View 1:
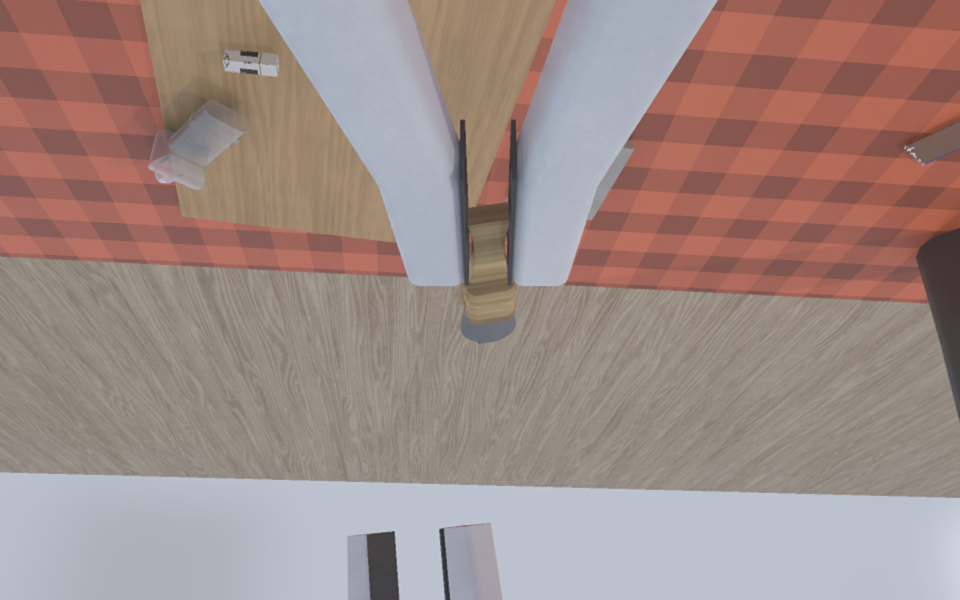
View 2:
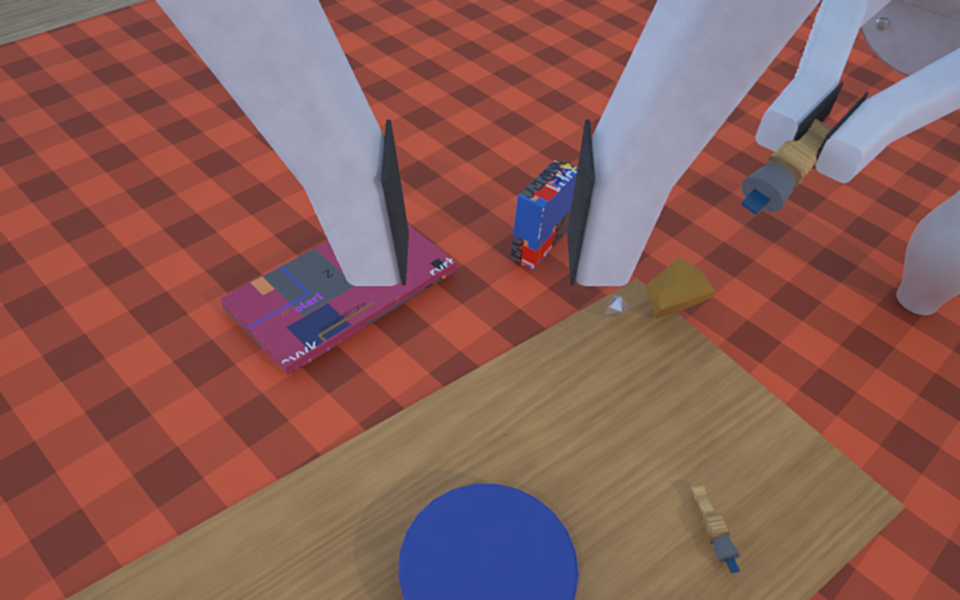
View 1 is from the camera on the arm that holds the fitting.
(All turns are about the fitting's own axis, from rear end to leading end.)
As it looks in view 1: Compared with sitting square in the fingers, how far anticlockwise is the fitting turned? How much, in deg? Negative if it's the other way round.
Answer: 10
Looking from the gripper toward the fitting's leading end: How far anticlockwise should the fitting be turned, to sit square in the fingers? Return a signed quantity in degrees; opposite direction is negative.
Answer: -10
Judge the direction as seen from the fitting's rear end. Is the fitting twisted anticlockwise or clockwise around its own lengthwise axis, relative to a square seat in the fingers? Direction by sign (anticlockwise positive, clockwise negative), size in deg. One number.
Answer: 10
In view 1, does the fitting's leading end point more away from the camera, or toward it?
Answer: away
